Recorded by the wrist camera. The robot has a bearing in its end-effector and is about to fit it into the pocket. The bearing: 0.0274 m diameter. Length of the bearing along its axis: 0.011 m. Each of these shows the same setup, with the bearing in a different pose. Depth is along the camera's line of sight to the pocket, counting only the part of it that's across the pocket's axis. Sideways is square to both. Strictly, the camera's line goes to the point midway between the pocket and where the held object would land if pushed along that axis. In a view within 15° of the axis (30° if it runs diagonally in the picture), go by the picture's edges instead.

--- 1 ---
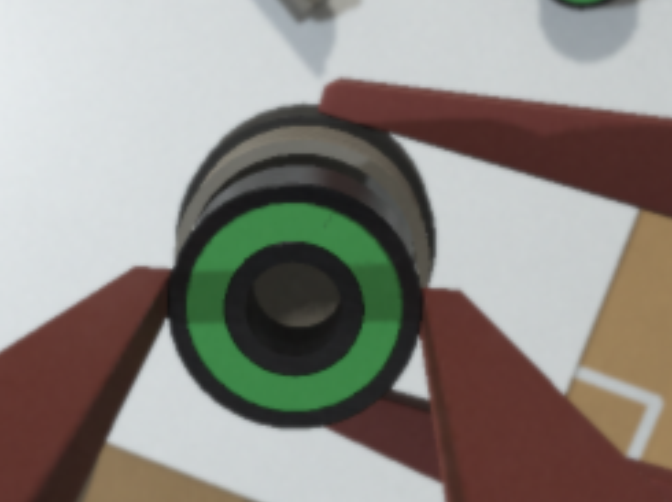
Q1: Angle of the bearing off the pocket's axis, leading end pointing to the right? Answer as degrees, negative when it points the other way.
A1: 0
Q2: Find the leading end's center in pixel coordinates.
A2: (298, 283)
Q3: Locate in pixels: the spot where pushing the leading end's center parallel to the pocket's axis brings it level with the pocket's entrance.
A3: (301, 267)
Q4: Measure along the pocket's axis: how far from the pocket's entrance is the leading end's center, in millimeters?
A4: Can't tell exactly when looking along the axis: roughly 0 to 13 mm. A look from the side would help.

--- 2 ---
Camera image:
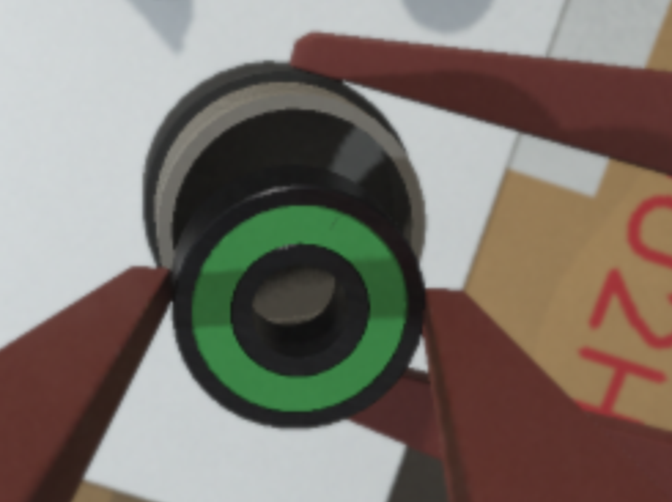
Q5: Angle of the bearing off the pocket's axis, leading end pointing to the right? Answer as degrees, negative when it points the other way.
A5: 2
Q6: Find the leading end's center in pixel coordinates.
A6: (289, 282)
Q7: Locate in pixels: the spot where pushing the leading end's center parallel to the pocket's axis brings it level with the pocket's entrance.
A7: (289, 280)
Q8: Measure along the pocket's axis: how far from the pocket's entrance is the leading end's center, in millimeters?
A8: Can't tell exactly when looking along the axis: roughly 0 to 5 mm. A look from the side would help.

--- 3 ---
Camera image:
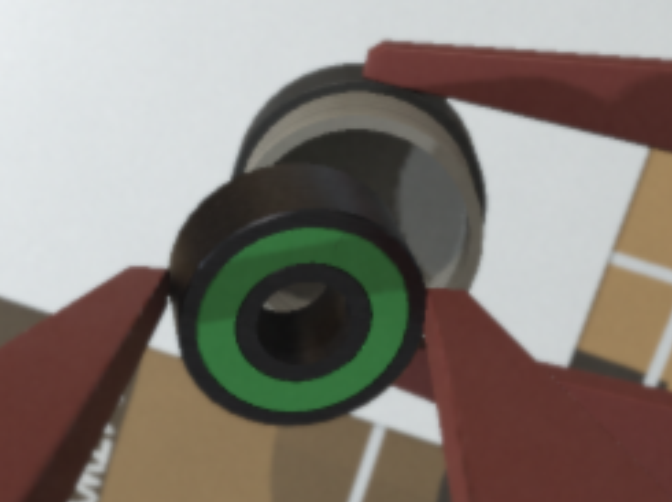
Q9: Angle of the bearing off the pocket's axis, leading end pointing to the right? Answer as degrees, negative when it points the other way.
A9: -13
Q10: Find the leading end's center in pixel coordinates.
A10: (286, 272)
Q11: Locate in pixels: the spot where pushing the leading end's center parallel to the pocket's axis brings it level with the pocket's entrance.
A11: (291, 239)
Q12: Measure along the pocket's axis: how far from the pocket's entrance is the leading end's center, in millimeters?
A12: 11.8 mm

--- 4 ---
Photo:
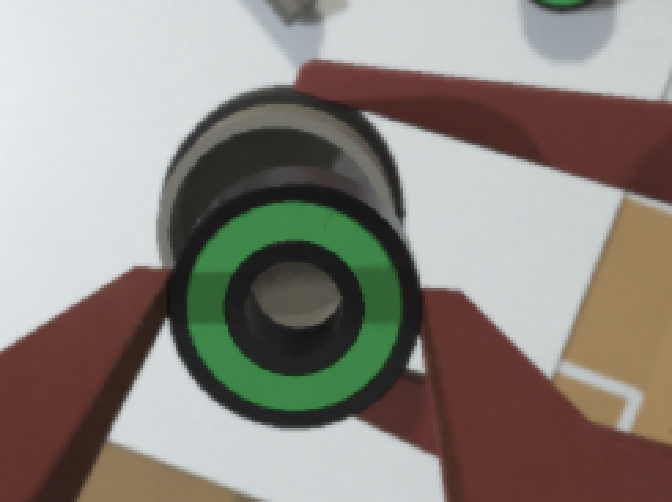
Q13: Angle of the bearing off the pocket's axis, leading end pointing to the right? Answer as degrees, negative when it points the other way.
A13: 0
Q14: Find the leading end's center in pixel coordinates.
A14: (298, 284)
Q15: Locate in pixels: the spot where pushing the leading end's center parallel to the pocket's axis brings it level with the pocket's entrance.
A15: (304, 250)
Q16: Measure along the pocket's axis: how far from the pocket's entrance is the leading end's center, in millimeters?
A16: Can't tell exactly when looking along the axis: roughly 6 to 24 mm. A look from the side would help.

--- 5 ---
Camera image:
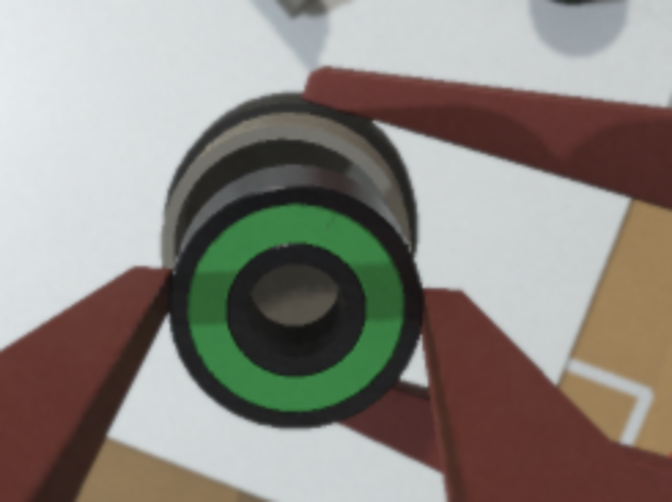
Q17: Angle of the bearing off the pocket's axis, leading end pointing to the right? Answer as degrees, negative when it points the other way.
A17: -4
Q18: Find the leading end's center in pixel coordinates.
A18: (294, 282)
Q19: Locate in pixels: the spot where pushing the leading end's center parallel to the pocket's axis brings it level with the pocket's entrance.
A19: (298, 259)
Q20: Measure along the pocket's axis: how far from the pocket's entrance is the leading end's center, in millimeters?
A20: Can't tell exactly when looking along the axis: roughly 0 to 17 mm. A look from the side would help.

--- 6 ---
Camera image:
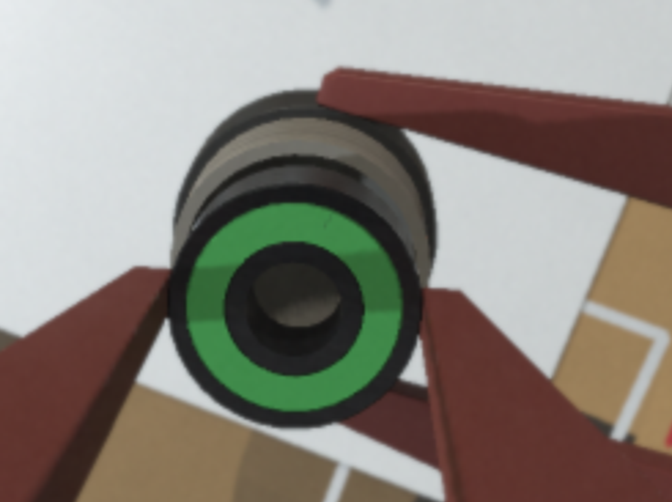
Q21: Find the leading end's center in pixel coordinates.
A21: (298, 283)
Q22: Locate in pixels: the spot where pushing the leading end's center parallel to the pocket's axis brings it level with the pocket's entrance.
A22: (300, 268)
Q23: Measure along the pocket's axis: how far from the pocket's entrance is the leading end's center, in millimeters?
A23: 5.6 mm

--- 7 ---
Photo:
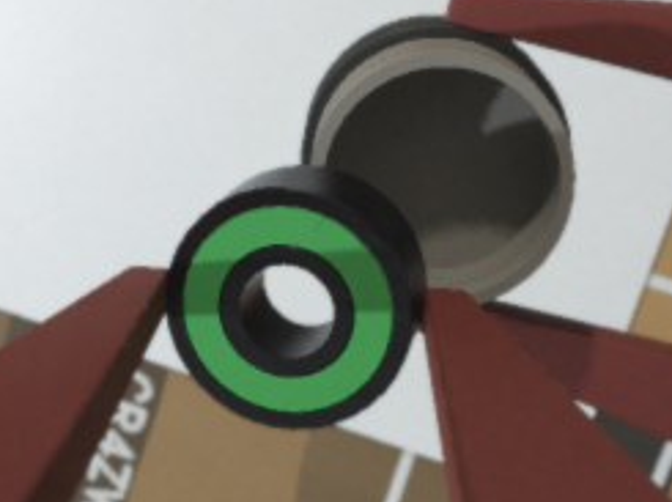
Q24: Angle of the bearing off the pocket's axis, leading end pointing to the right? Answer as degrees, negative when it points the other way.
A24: 10
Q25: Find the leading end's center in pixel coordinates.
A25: (308, 282)
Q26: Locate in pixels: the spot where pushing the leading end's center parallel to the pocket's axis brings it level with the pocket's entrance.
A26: (310, 264)
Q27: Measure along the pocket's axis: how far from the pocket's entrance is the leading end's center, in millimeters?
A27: Can't tell exactly when looking along the axis: roughly 0 to 12 mm. A look from the side would help.

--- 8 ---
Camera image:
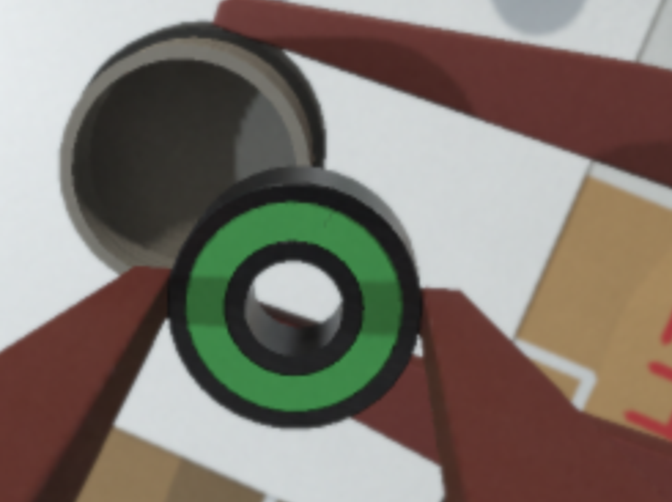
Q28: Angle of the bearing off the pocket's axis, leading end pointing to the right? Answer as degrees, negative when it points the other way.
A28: 1
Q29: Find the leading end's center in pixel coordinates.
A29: (299, 283)
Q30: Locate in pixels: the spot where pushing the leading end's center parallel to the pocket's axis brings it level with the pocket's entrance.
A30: (303, 259)
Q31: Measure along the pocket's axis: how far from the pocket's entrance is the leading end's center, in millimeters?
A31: Can't tell exactly when looking along the axis: roughly 0 to 17 mm. A look from the side would help.
